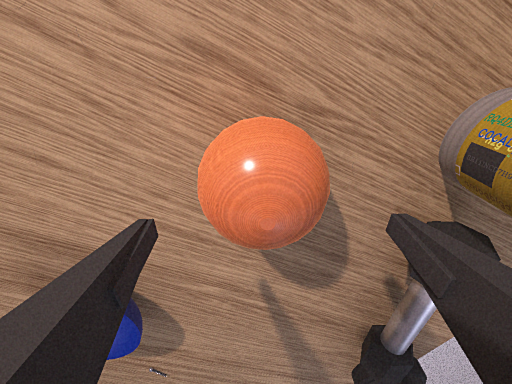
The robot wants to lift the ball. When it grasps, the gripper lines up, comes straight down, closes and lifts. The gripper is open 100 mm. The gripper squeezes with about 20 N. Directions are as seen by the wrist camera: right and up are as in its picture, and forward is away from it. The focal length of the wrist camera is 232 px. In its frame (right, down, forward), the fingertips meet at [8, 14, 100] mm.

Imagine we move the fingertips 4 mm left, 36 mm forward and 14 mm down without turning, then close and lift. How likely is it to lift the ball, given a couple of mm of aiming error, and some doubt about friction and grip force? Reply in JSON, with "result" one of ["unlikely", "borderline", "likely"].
{"result": "unlikely"}
